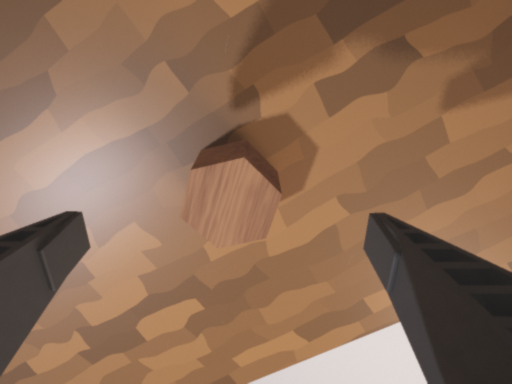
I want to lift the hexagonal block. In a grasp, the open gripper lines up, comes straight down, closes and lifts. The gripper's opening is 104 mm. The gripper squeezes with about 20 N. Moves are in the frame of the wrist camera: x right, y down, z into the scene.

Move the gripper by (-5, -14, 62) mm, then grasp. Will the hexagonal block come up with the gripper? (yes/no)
yes

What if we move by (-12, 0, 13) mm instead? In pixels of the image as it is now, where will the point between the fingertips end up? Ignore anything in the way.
(200, 226)

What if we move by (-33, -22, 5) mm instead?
(143, 172)

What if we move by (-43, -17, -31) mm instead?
(64, 180)

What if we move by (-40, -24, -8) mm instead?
(109, 164)

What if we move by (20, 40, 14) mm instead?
(278, 321)

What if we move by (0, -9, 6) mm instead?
(229, 206)

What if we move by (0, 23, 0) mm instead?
(226, 292)

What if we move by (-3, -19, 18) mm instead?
(223, 181)
